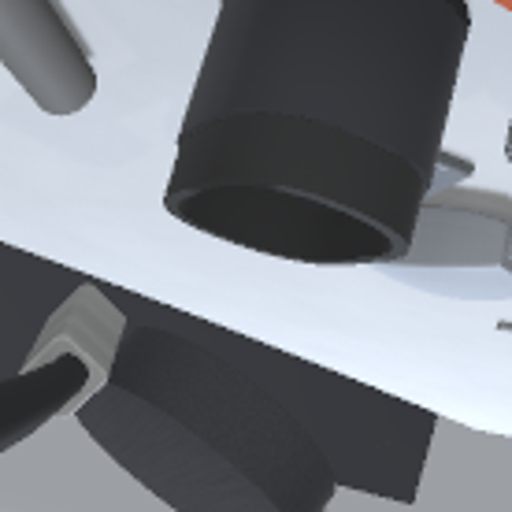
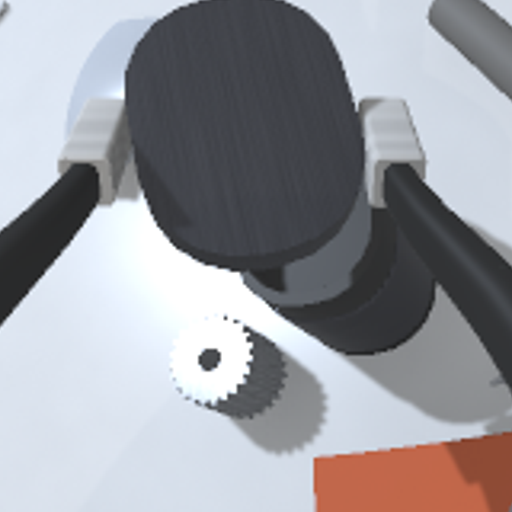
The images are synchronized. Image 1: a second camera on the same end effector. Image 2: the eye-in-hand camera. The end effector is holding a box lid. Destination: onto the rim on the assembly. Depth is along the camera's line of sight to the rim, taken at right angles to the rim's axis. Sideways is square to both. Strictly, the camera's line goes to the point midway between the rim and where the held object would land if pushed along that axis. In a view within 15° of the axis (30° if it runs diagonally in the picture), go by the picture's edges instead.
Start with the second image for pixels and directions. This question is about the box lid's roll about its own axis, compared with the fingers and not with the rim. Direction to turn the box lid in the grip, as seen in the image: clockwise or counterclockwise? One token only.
clockwise

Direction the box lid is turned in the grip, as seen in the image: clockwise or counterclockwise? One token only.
counterclockwise

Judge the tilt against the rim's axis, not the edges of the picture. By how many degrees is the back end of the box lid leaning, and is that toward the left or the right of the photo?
16°, toward the right.

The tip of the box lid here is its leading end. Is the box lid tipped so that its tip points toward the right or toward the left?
Its tip points toward the left.

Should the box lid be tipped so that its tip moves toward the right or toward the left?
Its tip should move toward the right.

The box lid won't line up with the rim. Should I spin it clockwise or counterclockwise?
Spin it 14° clockwise.

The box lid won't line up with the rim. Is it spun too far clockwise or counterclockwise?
It's spun 14° too far counterclockwise.

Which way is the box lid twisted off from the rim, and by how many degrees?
Counterclockwise, 14°

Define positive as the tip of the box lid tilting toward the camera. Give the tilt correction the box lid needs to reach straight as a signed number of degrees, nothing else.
22

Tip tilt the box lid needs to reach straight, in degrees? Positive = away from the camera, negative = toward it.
-22°

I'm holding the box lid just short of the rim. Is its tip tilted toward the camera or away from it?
Away from the camera.

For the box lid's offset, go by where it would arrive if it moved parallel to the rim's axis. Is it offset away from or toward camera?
Toward

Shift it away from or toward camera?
Away

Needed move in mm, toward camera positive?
-3.2 mm
